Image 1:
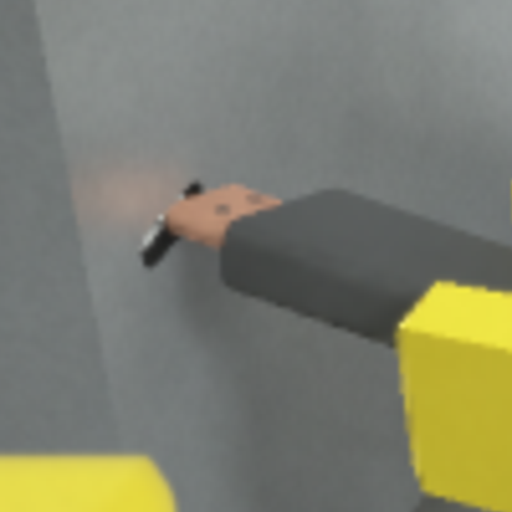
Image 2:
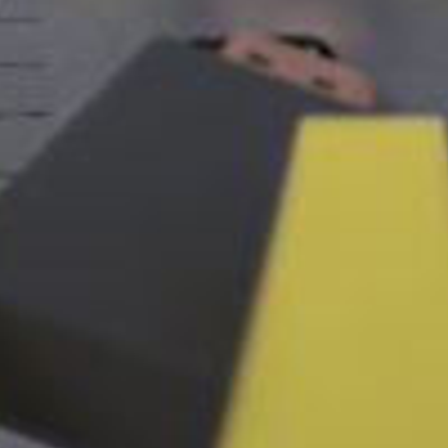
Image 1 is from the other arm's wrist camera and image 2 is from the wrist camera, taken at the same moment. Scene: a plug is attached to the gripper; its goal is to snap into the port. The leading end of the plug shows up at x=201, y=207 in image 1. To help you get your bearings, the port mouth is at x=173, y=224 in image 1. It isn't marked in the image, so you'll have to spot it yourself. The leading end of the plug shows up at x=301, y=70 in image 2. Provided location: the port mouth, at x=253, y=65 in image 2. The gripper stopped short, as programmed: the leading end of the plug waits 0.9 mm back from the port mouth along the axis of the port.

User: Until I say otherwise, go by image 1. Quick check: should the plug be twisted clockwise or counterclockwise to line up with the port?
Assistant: counterclockwise

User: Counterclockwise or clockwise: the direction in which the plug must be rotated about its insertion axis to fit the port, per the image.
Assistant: counterclockwise

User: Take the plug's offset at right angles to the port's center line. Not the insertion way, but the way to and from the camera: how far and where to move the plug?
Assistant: 2.0 mm closer to the camera

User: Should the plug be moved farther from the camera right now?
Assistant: No

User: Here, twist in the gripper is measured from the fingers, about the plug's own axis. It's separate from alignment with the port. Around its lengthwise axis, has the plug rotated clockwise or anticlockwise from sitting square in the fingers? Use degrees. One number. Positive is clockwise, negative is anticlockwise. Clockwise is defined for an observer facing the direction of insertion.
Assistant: +18

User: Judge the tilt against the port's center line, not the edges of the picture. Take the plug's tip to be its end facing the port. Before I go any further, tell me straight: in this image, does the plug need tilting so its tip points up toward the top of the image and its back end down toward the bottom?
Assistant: No

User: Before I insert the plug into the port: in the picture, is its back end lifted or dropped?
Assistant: Dropped

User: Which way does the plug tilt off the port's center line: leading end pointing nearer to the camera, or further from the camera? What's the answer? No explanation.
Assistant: Further

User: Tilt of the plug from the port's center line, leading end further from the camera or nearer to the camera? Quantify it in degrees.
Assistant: 9 degrees further

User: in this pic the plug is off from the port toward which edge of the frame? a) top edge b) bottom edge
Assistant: a
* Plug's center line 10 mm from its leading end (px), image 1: x=312, y=246
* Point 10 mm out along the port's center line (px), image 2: x=234, y=139
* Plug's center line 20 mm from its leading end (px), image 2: x=184, y=231
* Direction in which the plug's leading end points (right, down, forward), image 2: [0.18, -0.36, 0.91]
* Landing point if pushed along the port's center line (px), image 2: x=302, y=64
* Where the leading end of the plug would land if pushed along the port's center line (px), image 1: x=190, y=205

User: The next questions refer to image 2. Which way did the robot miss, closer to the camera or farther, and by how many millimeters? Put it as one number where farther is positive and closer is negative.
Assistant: -0.7 mm
